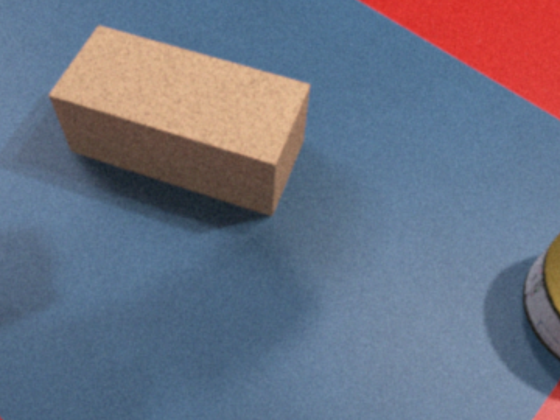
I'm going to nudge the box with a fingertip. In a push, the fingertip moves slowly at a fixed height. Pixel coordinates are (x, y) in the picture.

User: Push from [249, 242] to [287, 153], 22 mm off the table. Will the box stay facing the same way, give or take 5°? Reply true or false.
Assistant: false
